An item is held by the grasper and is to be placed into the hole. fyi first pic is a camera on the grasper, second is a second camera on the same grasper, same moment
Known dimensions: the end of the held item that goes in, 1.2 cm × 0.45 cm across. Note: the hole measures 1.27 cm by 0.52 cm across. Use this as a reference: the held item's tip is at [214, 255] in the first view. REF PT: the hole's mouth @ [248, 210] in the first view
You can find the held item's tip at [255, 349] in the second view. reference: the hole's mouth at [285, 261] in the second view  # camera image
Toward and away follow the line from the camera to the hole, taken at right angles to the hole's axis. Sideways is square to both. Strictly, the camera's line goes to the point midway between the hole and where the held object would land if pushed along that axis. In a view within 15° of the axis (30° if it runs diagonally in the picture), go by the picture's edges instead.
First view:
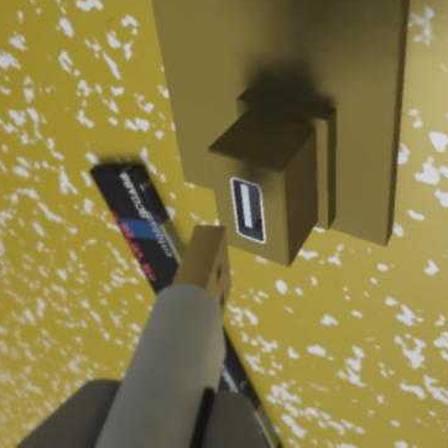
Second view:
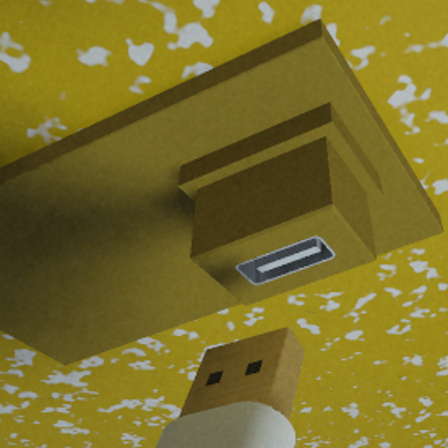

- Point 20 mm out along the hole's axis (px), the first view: [178, 301]
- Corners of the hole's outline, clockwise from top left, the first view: [232, 178], [259, 186], [264, 242], [239, 233]
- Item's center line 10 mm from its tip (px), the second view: [233, 417]
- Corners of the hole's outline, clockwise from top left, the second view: [236, 266], [317, 236], [334, 255], [255, 284]
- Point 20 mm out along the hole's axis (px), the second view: [289, 403]
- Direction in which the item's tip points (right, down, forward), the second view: [0.12, -0.45, 0.88]
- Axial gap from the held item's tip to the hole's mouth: 13.1 mm
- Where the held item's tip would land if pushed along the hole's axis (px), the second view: [256, 261]
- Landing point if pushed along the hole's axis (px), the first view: [257, 199]
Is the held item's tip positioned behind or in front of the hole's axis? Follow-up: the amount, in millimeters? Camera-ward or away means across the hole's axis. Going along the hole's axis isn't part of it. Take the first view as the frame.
4.0 mm in front
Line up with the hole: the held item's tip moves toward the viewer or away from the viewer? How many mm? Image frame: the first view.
4.0 mm away
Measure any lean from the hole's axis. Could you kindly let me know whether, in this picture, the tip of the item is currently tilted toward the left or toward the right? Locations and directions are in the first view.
The tip is tilted toward the left.
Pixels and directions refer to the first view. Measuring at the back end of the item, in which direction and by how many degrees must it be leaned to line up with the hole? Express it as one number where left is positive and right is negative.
+16°
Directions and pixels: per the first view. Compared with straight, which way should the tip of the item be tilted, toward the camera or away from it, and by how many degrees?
Toward the camera, 14°
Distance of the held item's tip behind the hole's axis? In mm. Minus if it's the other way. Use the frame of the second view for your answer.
-0.1
